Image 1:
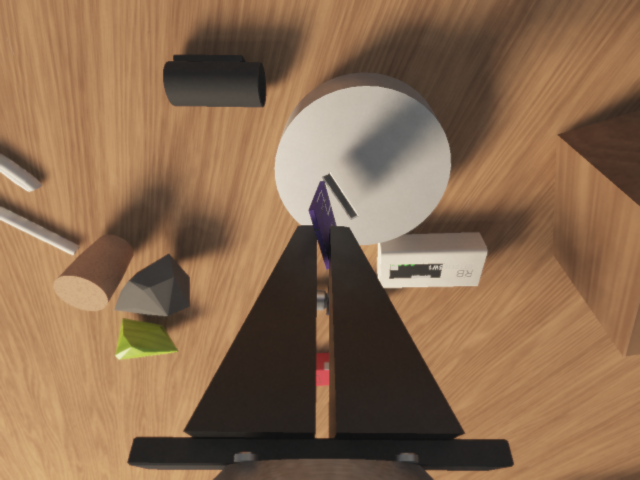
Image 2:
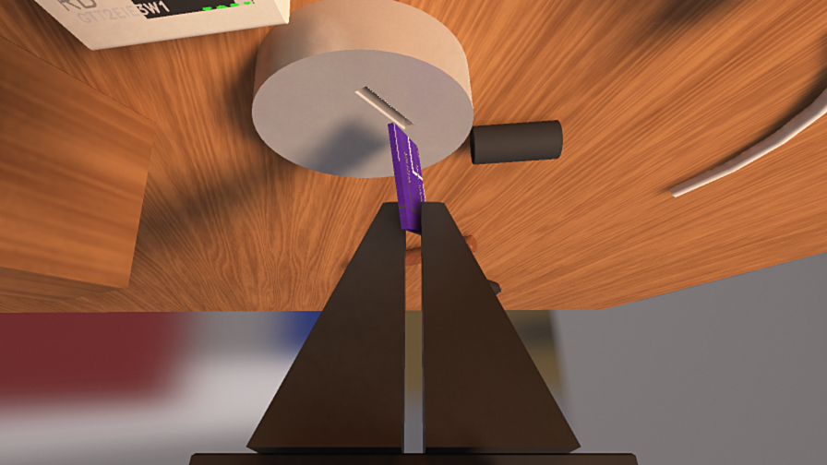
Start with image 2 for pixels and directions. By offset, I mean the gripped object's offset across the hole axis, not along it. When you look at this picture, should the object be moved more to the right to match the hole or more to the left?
left
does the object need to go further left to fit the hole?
yes
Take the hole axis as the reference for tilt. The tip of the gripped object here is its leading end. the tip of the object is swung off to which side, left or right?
left
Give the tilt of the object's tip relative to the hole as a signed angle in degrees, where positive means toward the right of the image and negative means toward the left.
-5°
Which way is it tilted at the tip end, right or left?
left
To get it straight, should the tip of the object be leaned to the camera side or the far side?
Lean it 11° to the far side.
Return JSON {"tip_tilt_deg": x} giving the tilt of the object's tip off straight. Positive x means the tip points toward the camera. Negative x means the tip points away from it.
{"tip_tilt_deg": 11}
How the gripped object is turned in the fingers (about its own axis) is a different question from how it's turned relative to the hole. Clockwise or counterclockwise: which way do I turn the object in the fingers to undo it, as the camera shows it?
clockwise
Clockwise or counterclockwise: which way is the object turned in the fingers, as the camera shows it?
counterclockwise
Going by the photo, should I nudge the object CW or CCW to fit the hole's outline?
Nudge it 16° CCW.
